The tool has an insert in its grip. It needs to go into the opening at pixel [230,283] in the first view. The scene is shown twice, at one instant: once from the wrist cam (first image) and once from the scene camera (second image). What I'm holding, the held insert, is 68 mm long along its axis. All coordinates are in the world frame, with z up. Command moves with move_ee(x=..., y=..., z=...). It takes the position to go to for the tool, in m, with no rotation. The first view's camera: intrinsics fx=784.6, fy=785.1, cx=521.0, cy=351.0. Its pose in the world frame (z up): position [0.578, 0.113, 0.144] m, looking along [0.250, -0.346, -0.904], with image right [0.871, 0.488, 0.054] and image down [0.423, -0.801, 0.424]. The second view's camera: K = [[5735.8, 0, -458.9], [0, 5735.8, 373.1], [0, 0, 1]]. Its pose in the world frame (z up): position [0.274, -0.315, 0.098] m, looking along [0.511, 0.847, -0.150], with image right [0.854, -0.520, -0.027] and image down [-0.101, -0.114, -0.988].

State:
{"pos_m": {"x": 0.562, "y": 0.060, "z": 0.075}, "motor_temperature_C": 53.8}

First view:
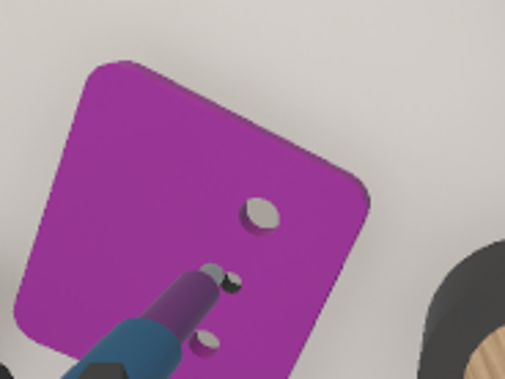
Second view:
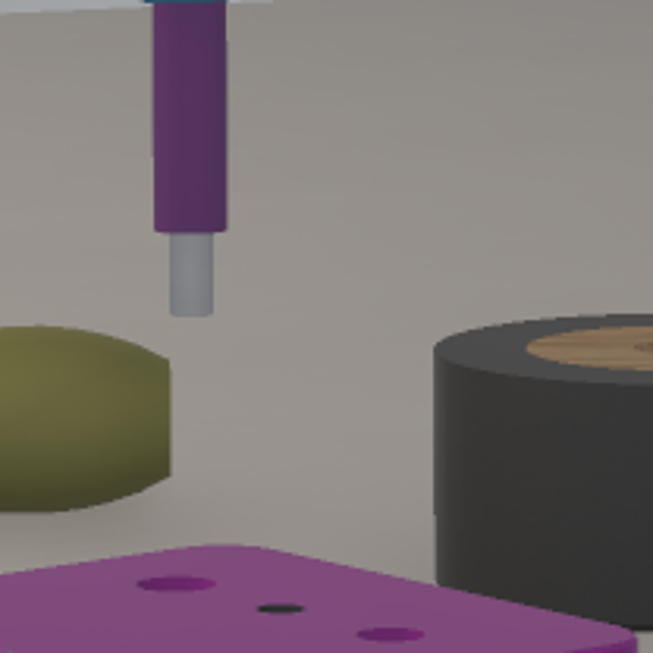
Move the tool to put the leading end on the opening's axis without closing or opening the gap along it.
move_ee(x=0.562, y=0.049, z=0.075)
